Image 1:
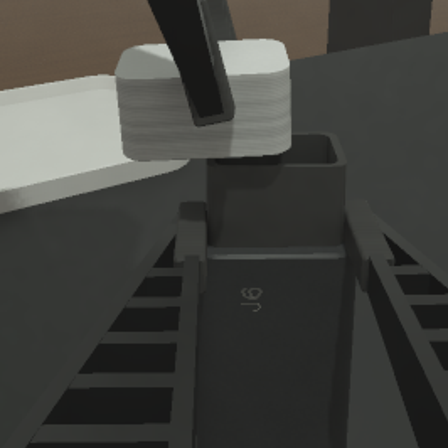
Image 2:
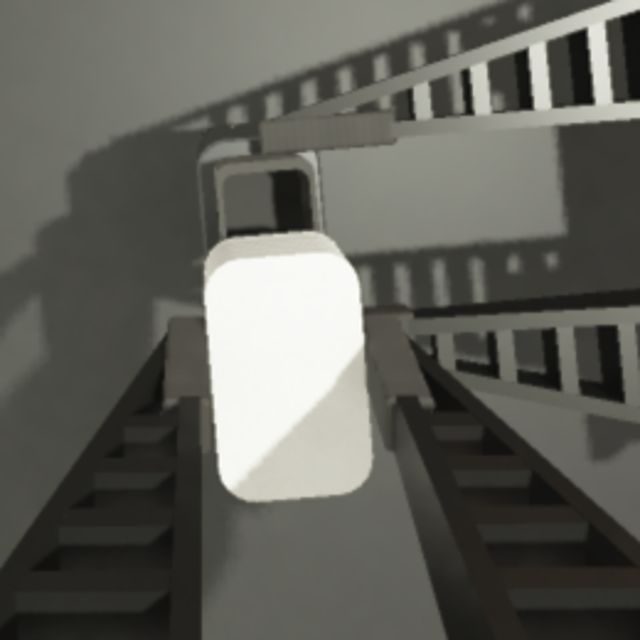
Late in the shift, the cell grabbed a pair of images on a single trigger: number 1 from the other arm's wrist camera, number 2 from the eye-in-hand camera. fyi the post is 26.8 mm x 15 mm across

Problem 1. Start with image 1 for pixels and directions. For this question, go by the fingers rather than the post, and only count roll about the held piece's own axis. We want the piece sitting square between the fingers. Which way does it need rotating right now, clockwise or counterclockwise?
It needs rotating clockwise, by 4.7°.
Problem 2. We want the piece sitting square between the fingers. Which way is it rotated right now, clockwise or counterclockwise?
Right now it's rotated counterclockwise, by 4.7°.
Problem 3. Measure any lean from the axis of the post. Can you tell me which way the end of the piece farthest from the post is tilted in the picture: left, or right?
Left
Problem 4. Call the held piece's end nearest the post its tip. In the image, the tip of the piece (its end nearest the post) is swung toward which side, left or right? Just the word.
right
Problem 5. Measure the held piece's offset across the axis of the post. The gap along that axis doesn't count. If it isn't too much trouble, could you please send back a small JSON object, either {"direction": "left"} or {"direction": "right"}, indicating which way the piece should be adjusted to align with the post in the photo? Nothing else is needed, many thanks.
{"direction": "right"}
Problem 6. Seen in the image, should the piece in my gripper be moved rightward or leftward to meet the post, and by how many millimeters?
Rightward, 13 mm
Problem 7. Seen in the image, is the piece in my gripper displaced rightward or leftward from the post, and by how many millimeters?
Leftward, 13 mm
